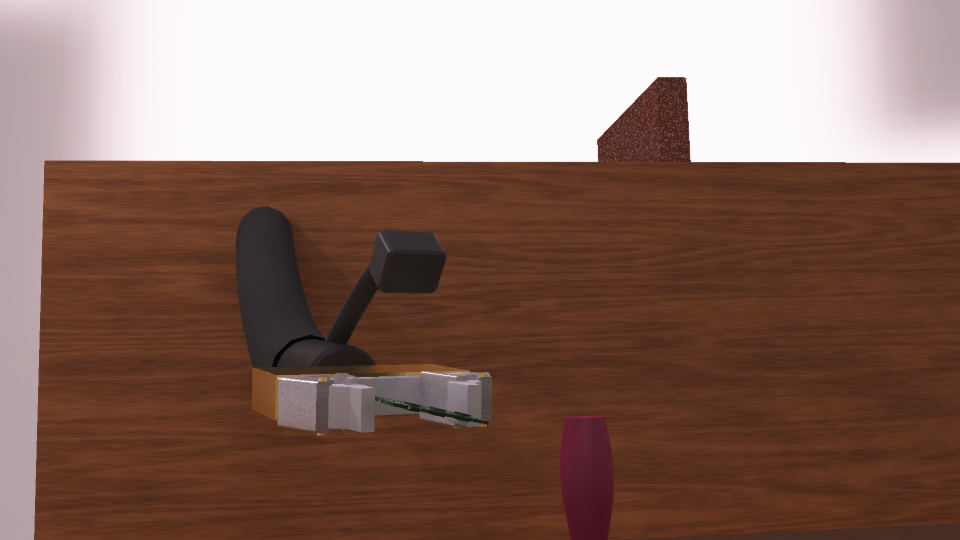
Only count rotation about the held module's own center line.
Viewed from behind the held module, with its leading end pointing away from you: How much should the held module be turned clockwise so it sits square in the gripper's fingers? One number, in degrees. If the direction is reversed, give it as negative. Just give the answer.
12

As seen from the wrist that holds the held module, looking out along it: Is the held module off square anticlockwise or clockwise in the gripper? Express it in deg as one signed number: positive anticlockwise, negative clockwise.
12

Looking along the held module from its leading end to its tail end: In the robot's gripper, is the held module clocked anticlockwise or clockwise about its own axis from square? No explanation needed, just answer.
Clockwise

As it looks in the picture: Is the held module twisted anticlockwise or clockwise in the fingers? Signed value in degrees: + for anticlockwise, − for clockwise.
-12
